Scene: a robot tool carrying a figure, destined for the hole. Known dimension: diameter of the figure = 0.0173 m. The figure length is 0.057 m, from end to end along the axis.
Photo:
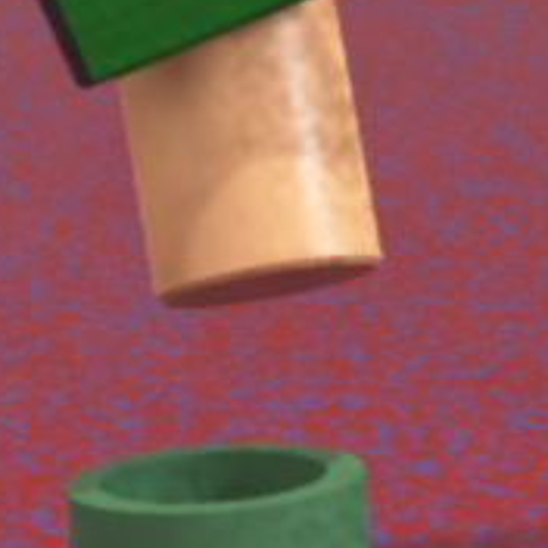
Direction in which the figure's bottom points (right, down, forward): [0.16, 0.98, -0.14]
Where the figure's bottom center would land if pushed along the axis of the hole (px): (283, 471)
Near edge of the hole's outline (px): (214, 503)
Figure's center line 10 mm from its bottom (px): (246, 157)
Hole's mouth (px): (213, 476)

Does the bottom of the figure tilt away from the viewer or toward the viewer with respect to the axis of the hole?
Toward
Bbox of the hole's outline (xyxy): [99, 450, 328, 504]
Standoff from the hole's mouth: 14.4 mm
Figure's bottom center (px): (269, 285)
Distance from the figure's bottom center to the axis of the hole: 5.3 mm
